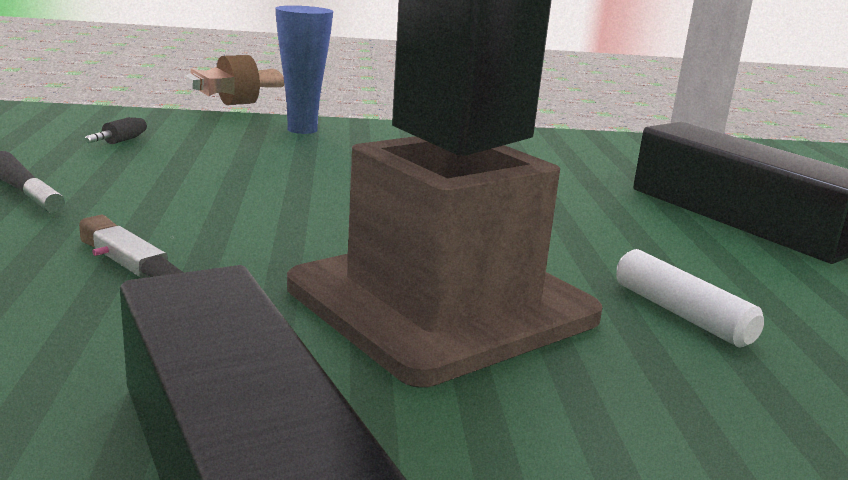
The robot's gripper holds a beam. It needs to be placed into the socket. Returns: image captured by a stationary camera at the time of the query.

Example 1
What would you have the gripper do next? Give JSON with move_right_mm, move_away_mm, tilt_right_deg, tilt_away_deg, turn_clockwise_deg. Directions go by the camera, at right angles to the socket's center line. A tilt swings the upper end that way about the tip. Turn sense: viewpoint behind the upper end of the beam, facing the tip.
{"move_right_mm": -1.4, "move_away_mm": -1.8, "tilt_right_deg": 0, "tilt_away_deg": 5, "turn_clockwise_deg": 5}
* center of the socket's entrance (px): (455, 156)
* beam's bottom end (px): (462, 130)
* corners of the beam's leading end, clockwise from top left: (388, 124), (463, 107), (536, 136), (461, 157)
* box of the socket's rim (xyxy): [380, 137, 531, 178]
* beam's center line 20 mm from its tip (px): (469, 61)
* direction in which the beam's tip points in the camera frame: [-0.07, 0.89, 0.45]
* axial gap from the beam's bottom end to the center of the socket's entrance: 7.3 mm
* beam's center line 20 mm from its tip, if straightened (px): (469, 59)
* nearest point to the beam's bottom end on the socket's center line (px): (457, 131)
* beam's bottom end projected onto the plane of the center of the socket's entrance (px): (460, 154)
